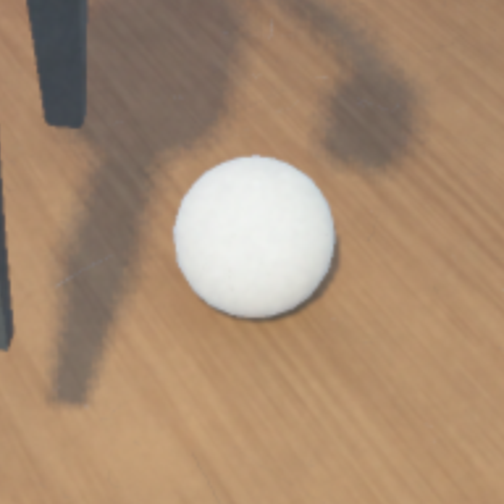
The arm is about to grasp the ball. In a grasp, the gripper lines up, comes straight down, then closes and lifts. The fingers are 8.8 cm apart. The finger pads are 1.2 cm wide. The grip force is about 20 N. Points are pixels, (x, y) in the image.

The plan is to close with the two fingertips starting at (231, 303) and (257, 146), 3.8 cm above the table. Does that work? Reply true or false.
true
